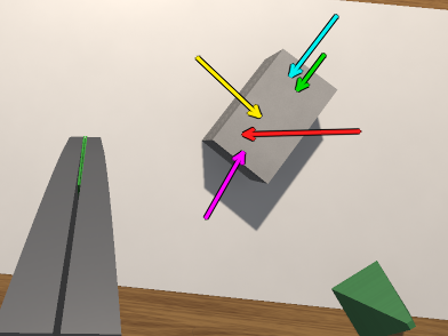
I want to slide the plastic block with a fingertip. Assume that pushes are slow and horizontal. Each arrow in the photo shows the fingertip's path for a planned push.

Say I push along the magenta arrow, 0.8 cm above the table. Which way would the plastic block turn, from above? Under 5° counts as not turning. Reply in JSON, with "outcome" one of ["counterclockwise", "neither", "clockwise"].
{"outcome": "neither"}
